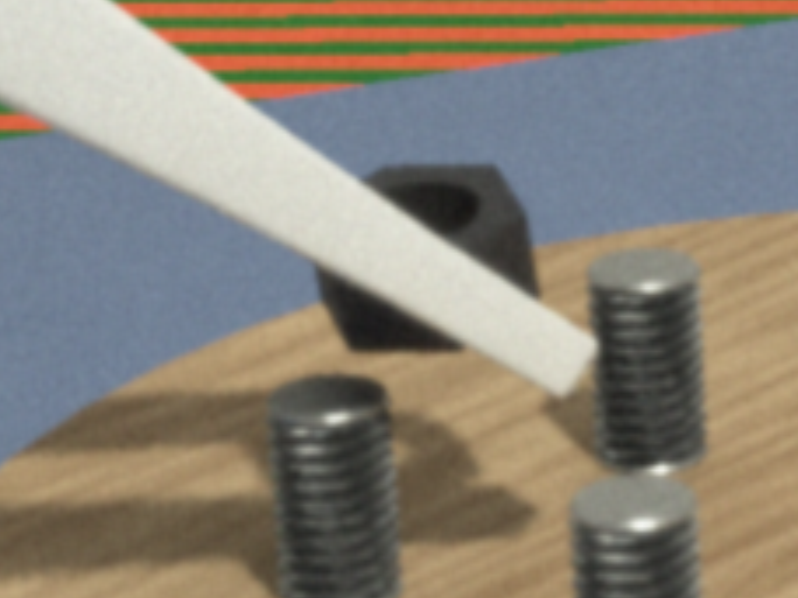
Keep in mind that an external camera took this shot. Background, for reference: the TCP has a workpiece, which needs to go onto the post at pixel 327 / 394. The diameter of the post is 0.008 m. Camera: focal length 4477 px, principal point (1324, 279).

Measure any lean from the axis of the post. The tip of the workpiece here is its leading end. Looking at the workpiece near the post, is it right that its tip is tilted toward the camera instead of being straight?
No

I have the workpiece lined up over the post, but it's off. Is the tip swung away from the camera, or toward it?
Away from the camera.

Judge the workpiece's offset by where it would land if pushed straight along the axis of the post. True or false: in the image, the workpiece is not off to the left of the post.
True

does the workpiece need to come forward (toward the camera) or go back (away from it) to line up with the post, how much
forward, 9 mm

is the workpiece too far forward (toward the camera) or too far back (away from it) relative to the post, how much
too far back, 9 mm

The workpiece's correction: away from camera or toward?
Toward the camera.

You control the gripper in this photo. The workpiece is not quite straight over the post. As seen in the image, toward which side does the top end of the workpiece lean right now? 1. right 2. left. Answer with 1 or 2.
2

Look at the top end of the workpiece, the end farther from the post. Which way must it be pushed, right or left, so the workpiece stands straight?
Right

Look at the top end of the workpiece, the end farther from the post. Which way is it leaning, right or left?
Left
